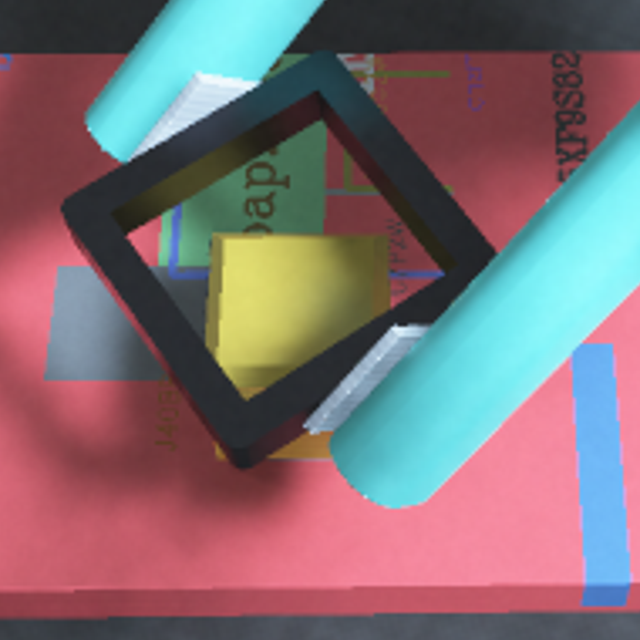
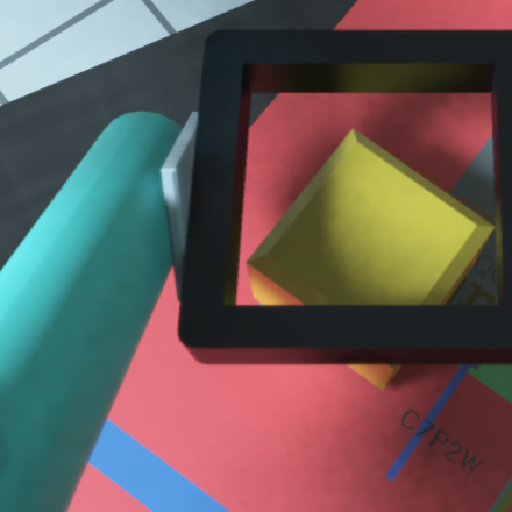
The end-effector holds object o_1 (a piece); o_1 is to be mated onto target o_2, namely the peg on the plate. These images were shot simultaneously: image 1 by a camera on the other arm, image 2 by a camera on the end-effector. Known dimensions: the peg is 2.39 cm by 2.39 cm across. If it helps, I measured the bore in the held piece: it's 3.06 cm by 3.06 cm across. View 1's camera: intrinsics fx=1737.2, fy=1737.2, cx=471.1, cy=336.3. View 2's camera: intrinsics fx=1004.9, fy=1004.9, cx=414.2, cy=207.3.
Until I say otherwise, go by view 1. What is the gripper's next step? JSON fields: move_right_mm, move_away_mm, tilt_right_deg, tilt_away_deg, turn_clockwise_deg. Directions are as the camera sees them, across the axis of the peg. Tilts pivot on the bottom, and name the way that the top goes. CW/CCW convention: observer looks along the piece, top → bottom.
{"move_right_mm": 0.7, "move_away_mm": 1.7, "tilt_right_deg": 1, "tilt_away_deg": 7, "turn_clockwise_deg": 35}
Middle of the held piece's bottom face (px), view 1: x=287, y=265
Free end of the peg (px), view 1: x=297, y=300
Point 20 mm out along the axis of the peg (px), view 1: x=287, y=211
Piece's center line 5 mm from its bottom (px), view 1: x=284, y=247
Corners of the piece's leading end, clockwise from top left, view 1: x=66, y=231, x=330, y=75, x=512, y=299, x=239, y=476
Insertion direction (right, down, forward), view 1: [-0.02, 0.52, 0.85]
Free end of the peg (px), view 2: x=373, y=239
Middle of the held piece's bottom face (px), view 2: x=369, y=203
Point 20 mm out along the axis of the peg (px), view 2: x=383, y=188
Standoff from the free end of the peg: 1.08 cm
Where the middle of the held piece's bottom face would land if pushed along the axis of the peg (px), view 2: x=364, y=229
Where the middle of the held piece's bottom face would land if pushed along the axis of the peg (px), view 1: x=293, y=311
